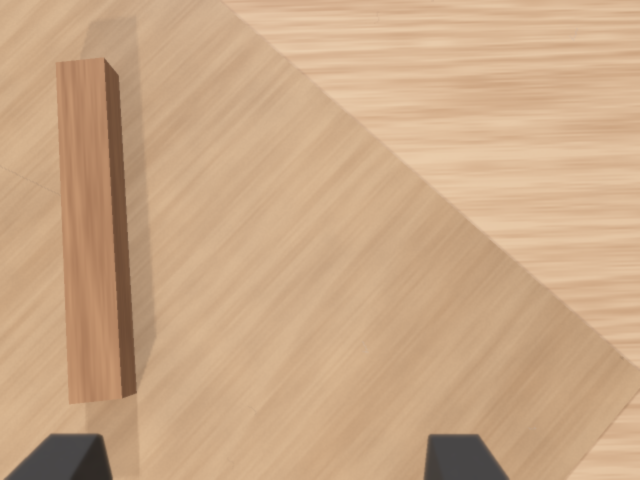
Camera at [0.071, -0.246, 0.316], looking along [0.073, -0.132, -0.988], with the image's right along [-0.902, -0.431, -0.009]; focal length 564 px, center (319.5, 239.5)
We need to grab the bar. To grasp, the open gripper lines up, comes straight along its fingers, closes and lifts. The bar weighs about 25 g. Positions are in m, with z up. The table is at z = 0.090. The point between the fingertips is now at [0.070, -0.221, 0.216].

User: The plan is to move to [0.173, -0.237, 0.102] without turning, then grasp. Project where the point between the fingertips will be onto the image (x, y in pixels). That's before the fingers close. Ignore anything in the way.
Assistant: [76, 230]

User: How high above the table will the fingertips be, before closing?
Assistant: 0.012 m

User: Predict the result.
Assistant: It's held firmly, and lifts cleanly.
